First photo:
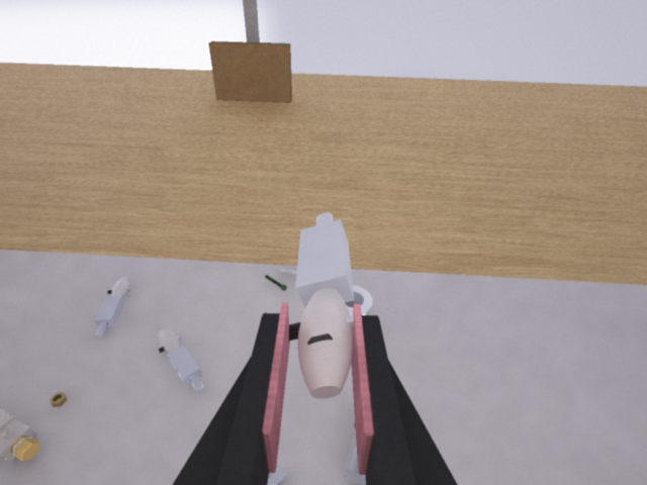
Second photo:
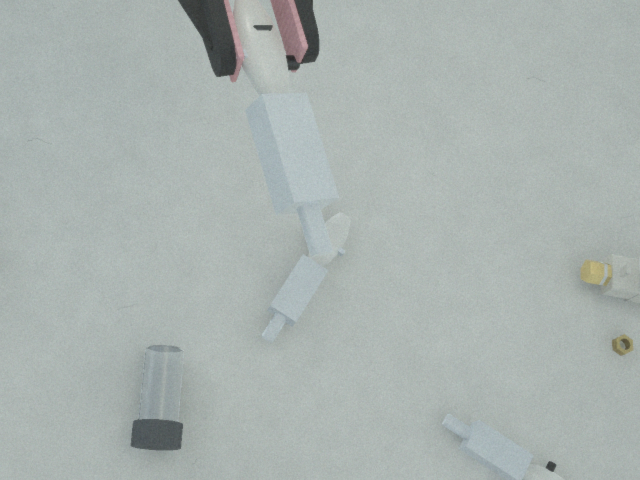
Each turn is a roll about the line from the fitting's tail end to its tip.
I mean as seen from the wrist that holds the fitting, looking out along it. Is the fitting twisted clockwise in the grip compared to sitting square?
no
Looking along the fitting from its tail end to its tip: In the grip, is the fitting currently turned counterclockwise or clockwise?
counterclockwise
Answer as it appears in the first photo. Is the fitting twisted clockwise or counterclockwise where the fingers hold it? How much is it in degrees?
18.8° counterclockwise
